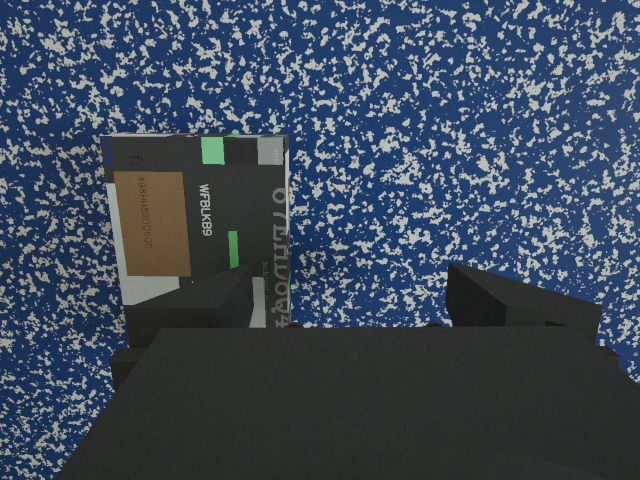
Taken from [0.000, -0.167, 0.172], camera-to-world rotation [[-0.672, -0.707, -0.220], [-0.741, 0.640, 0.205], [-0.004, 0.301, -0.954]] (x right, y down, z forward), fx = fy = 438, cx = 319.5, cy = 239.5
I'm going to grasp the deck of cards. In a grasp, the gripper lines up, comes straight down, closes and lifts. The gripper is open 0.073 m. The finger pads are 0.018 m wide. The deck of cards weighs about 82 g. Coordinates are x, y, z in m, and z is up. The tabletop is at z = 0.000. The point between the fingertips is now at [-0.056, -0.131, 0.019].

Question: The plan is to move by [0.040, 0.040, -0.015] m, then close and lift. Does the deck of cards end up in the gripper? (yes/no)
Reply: yes

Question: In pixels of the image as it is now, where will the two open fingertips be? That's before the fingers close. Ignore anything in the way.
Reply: [118, 263] and [297, 262]

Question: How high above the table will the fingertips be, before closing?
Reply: 0.005 m

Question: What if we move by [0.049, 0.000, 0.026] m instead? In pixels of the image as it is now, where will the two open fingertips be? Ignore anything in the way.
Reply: [122, 206] and [368, 204]
